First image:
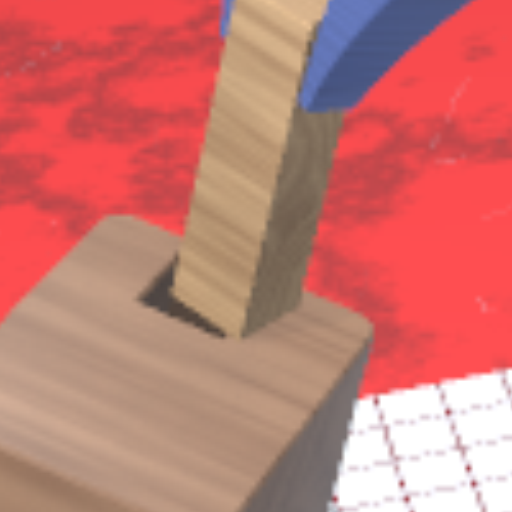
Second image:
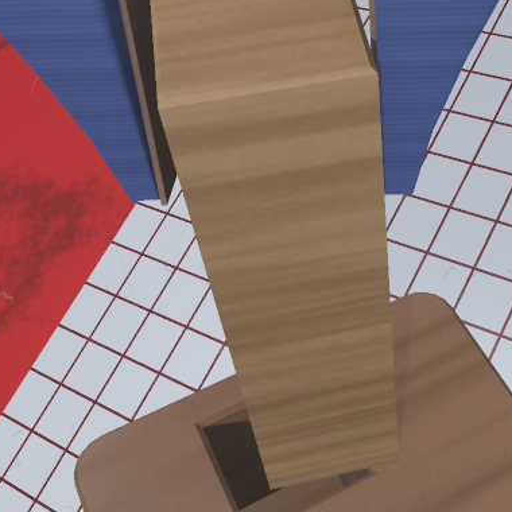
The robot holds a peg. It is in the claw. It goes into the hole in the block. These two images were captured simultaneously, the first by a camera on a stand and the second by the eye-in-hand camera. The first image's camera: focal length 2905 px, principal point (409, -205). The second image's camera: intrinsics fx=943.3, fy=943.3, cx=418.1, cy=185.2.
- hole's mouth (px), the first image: (201, 294)
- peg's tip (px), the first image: (234, 302)
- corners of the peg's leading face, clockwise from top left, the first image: (174, 296), (231, 265), (294, 308), (238, 341)
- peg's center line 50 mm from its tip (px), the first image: (281, 95)
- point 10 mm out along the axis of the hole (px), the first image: (210, 254)
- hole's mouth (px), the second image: (284, 447)
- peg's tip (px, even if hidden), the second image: (325, 419)
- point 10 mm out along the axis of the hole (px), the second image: (276, 414)
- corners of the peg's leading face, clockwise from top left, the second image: (259, 381), (370, 358), (394, 460), (274, 487)
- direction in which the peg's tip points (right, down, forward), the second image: [0.01, 0.67, 0.75]
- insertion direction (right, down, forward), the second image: [0.01, 0.67, 0.75]
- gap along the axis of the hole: 0.9 mm
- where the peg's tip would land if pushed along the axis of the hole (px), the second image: (325, 422)
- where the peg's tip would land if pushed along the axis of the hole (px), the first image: (233, 306)
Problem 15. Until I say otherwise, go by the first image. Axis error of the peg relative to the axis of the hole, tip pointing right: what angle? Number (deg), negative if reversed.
0
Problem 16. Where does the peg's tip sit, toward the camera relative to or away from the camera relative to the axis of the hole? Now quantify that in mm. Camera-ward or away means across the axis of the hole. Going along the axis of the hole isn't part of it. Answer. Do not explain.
toward, 1.4 mm
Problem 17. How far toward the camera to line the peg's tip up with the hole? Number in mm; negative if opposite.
-1.4
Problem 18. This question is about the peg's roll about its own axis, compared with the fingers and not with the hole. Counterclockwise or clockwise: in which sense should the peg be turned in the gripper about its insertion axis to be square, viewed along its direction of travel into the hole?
Clockwise
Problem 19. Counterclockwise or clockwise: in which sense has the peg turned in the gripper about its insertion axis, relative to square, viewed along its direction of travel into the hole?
Counterclockwise
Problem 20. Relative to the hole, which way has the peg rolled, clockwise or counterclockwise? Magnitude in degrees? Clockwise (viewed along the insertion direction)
clockwise, 16 degrees
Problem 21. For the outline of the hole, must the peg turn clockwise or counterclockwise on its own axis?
counterclockwise
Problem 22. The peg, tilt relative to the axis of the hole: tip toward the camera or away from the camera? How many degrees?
0 degrees
